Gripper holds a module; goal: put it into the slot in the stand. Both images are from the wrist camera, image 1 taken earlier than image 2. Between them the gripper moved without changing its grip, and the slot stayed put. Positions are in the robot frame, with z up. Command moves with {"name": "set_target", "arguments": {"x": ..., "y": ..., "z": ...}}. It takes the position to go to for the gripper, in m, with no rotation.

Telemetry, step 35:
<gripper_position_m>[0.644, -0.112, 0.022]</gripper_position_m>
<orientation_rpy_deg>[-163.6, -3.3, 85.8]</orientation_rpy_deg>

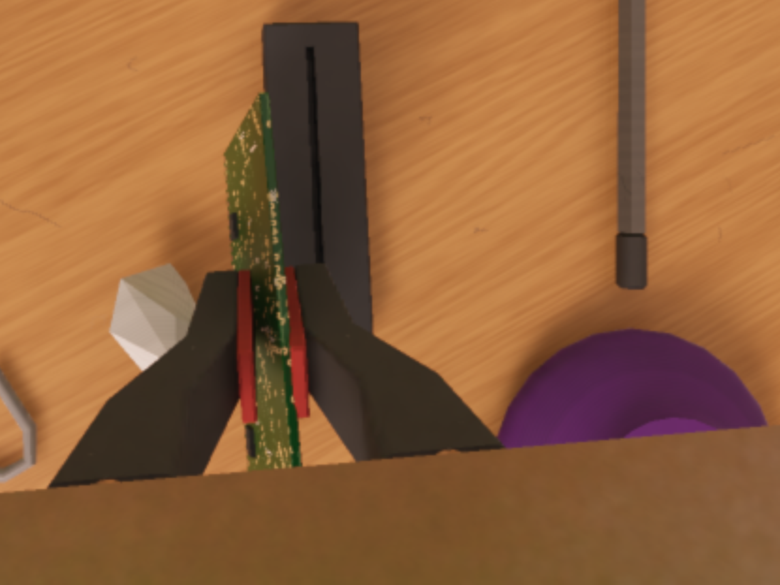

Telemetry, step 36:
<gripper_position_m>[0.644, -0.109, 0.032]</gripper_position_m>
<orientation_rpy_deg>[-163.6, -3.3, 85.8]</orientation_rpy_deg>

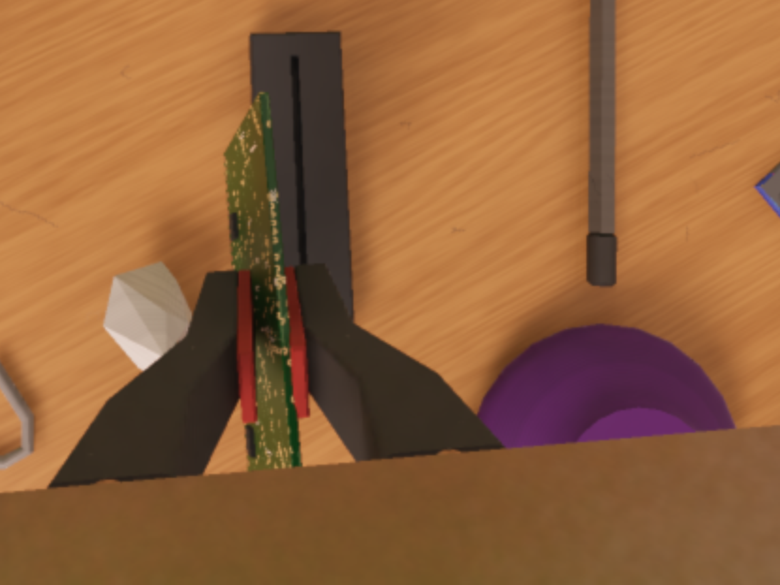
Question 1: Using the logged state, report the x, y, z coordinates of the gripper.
[0.644, -0.109, 0.032]

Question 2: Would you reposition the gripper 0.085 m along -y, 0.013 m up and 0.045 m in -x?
{"name": "set_target", "arguments": {"x": 0.599, "y": -0.194, "z": 0.045}}

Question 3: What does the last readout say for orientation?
[-163.6, -3.3, 85.8]
